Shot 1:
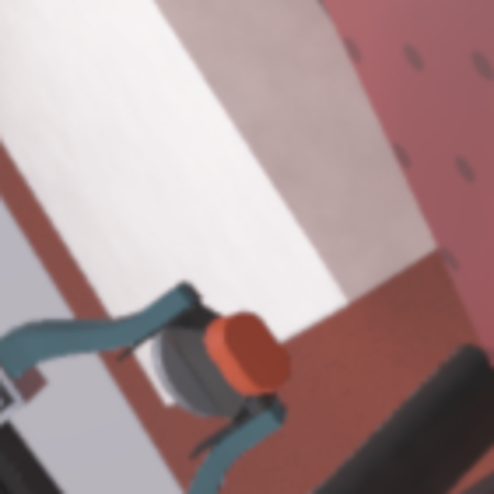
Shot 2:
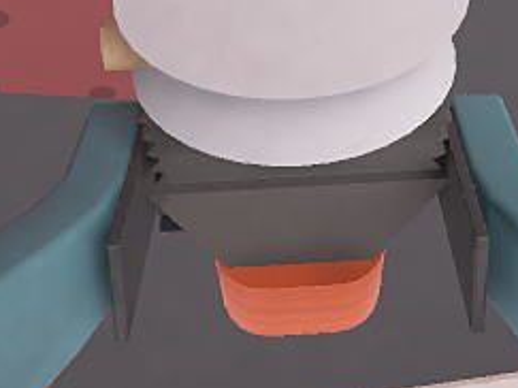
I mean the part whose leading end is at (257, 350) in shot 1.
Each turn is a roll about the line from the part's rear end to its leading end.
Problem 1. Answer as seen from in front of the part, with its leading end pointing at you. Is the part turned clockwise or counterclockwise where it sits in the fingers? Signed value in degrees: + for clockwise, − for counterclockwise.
2.3
